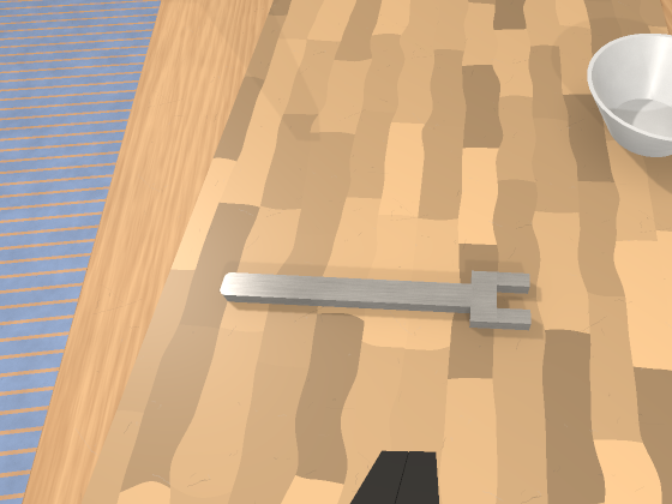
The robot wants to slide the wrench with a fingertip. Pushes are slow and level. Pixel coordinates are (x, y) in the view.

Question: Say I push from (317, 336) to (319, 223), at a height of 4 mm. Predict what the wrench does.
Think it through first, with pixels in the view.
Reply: In the view, it goes mostly up.
The center of mass is at (390, 294).
The push's line passes left of the center of mass.
Pushing up, left of the center of mass, turns it clockwise.
Answer: It slides, and turns clockwise by about 35° (seen from above).
